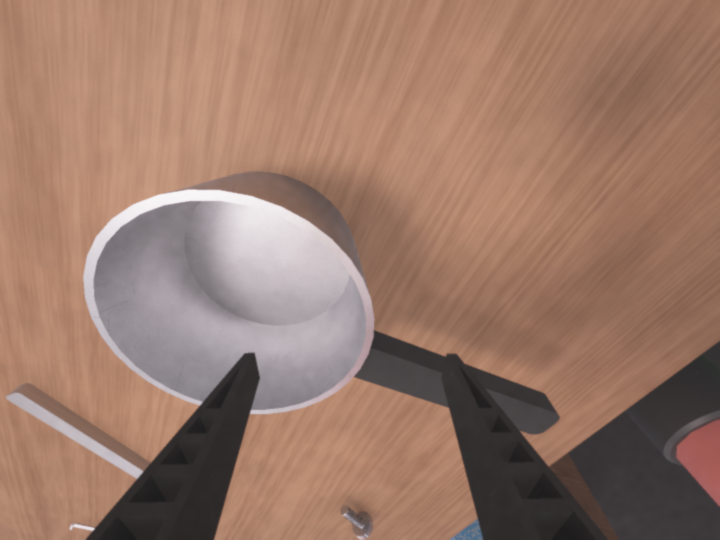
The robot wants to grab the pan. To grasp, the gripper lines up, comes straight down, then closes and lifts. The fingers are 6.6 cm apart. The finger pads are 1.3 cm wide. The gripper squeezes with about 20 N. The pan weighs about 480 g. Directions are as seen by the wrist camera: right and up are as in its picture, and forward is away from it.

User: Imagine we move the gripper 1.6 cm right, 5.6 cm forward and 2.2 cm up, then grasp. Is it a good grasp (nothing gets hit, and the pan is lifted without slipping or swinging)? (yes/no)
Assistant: yes

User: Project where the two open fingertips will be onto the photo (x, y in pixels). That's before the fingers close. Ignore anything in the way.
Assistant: [321, 291] and [443, 292]

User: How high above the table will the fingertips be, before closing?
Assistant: 3.1 cm

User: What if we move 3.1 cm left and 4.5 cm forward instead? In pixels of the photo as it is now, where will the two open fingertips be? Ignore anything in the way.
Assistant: [225, 337] and [357, 337]

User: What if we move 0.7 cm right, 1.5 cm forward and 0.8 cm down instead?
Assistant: [287, 372] and [450, 372]

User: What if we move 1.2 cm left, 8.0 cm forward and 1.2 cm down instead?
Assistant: [281, 344] and [388, 344]

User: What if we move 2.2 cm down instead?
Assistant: [257, 428] and [443, 428]
